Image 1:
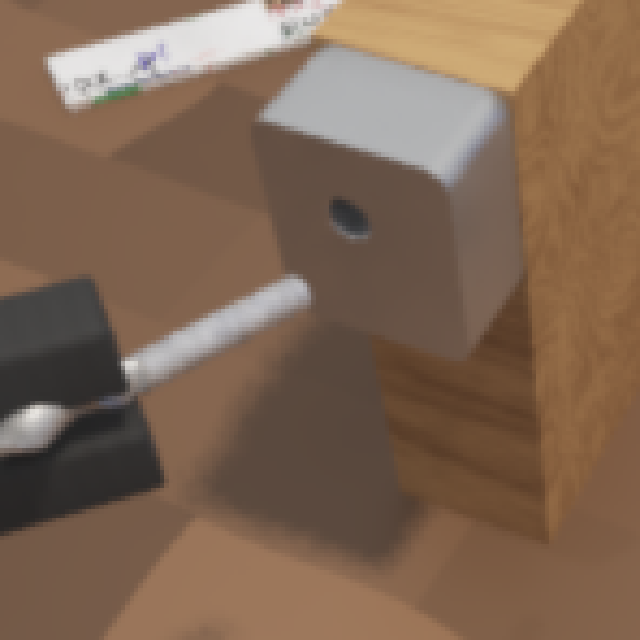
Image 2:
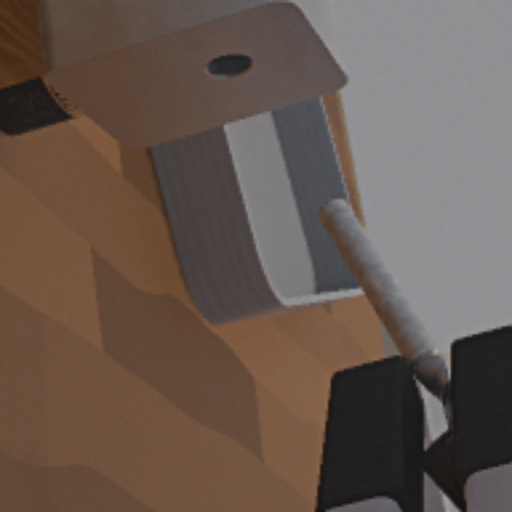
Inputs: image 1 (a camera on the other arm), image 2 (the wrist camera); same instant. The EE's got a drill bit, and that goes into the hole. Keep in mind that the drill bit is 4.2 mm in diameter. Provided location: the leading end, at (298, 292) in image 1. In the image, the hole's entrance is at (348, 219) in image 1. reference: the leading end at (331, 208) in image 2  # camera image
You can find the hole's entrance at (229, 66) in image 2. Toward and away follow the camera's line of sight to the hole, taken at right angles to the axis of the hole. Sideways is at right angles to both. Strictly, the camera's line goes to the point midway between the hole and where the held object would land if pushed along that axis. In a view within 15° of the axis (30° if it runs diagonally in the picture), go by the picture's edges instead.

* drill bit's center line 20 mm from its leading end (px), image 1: (175, 355)
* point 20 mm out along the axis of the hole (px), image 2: (254, 205)
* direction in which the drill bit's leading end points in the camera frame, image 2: [-0.48, -0.73, 0.49]
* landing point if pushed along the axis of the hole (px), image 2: (303, 69)
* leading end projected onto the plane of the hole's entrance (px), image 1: (384, 184)

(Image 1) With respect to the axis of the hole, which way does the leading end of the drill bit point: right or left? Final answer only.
right

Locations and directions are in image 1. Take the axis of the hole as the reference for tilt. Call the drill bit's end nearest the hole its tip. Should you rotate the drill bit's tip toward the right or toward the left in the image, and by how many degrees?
Toward the left, 17.1°

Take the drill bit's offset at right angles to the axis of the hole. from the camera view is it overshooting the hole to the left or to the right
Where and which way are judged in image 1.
to the right

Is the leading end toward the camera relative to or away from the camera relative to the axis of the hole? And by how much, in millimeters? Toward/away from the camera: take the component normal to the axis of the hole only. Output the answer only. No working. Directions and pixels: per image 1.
10 mm toward

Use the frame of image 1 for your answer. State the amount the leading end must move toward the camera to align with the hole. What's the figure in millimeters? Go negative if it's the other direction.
-10

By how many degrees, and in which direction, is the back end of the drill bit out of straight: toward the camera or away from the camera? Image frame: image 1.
11.8°, toward the camera

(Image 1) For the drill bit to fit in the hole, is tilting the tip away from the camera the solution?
No

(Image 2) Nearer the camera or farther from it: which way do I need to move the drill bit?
Nearer the camera.

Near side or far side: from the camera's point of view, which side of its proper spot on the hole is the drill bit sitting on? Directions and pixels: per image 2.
Far side
